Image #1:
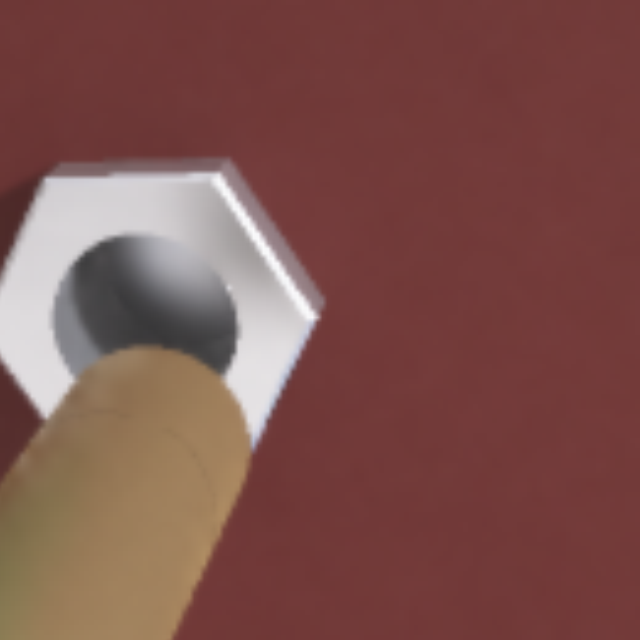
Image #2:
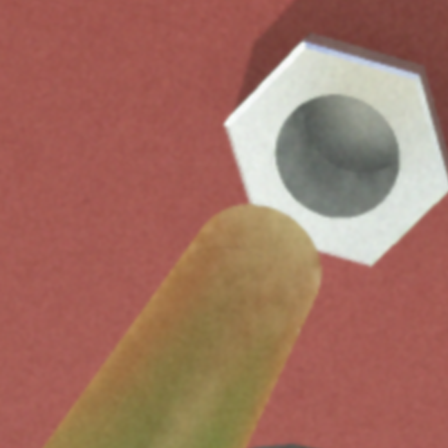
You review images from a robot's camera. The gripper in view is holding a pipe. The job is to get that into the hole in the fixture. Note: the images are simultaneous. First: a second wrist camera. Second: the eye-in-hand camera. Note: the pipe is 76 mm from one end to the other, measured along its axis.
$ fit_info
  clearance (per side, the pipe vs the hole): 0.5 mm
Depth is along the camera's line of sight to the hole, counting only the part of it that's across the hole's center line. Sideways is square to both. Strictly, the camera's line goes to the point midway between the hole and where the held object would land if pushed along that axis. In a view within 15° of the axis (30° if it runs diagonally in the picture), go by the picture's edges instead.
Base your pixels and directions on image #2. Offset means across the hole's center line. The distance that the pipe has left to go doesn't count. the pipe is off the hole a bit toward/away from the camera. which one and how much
away, 5 mm
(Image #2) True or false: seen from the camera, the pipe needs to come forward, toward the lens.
True
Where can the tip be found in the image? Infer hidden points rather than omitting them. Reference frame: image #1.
(153, 442)
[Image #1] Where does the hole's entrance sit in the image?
(145, 325)
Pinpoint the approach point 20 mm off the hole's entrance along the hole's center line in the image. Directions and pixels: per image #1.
(85, 414)
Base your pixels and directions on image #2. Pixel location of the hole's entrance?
(337, 157)
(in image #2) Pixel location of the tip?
(256, 268)
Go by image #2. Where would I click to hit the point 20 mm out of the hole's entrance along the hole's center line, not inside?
(307, 212)
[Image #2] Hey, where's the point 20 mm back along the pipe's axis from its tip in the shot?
(209, 347)
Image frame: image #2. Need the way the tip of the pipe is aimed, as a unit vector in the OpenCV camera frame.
[0.01, -0.40, 0.91]
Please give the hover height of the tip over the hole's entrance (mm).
25 mm
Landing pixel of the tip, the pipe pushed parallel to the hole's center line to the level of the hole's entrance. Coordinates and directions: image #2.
(301, 191)
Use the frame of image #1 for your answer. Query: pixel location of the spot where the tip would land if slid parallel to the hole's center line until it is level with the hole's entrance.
(221, 326)
